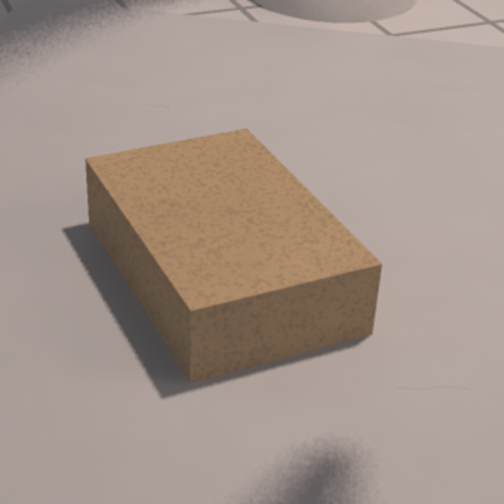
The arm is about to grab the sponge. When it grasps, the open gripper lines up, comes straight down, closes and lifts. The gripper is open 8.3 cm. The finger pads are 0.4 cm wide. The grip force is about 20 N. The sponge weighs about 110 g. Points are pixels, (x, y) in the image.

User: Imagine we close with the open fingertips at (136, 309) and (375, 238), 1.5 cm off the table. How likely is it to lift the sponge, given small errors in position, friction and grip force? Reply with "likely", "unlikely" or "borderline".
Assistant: likely
